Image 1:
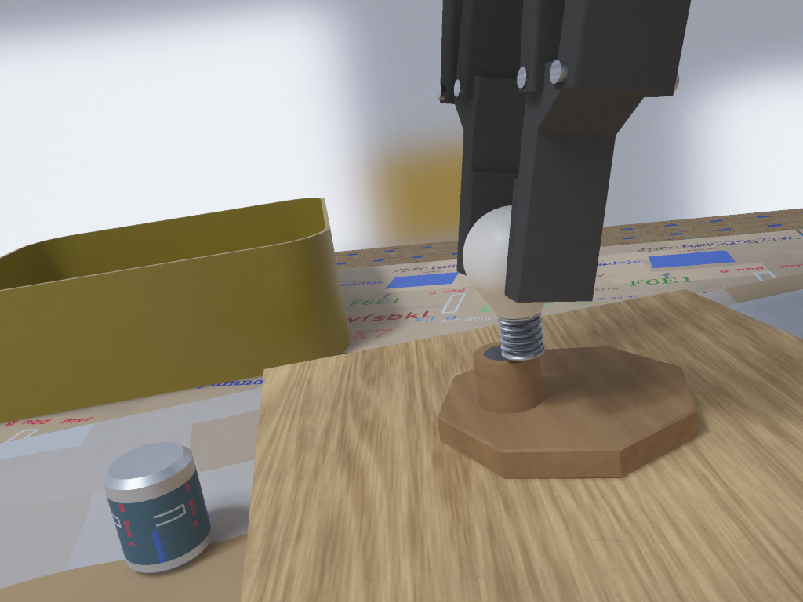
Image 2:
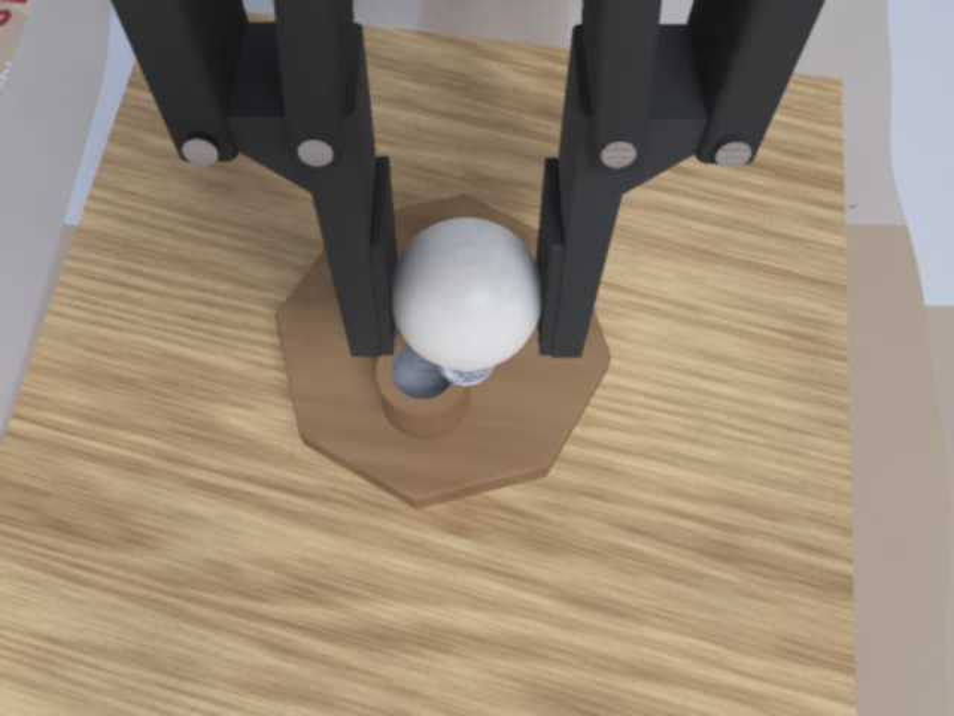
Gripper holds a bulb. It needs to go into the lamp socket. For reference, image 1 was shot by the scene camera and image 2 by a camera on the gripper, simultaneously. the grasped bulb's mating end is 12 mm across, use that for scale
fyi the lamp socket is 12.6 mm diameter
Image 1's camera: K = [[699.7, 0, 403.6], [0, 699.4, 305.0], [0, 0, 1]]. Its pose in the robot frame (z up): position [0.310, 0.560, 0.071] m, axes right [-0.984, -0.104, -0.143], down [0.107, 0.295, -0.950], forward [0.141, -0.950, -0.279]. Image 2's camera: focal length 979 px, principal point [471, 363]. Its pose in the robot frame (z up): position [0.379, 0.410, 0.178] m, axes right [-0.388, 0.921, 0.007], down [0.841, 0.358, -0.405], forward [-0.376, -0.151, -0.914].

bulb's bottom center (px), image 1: [523, 353]
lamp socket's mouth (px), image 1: [505, 352]
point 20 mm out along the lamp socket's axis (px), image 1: [498, 284]
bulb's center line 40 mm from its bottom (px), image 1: [508, 208]
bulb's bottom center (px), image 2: [465, 359]
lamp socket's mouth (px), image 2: [423, 370]
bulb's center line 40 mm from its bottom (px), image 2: [466, 257]
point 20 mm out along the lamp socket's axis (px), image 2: [418, 325]
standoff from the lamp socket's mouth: 0.19 cm
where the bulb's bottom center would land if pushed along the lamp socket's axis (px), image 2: [465, 363]
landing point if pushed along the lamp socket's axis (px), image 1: [523, 359]

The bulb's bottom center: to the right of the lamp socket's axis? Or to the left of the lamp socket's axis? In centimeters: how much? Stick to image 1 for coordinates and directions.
right, 0.47 cm

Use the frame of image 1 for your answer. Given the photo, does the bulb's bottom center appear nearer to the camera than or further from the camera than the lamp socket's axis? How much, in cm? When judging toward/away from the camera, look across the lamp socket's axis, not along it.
nearer, 0.72 cm

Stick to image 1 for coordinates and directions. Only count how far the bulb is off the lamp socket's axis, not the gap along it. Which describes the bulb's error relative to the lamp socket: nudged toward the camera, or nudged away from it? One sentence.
It's nudged toward the camera.

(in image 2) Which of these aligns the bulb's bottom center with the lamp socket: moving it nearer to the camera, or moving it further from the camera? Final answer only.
nearer

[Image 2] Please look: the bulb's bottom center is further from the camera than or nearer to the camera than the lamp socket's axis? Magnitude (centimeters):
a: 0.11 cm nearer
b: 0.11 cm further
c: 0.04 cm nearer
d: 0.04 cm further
b
